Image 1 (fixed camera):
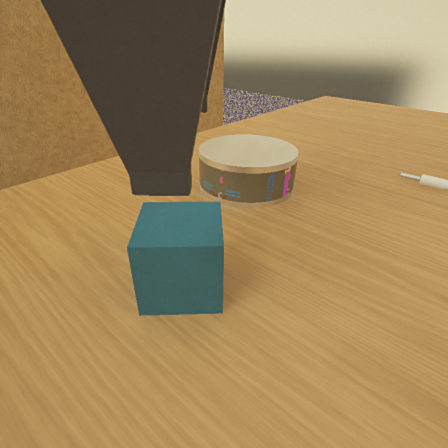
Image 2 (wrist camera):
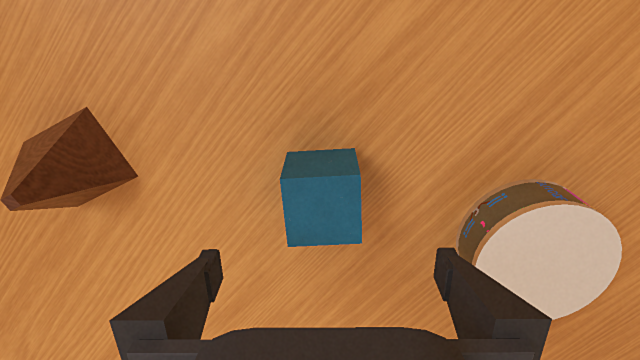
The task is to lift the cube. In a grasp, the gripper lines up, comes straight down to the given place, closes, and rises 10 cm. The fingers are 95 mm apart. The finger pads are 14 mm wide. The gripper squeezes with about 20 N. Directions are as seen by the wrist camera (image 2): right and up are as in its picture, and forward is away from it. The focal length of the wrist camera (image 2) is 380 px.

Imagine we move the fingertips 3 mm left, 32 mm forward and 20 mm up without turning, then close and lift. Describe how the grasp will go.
The fingers miss it, and close on air.

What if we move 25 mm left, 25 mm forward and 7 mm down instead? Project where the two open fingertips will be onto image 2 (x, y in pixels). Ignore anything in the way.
[185, 266] and [370, 265]

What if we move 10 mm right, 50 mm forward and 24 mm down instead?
[261, 285] and [425, 284]

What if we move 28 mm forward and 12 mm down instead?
[235, 275] and [418, 274]

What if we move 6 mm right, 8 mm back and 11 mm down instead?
[231, 295] and [455, 294]
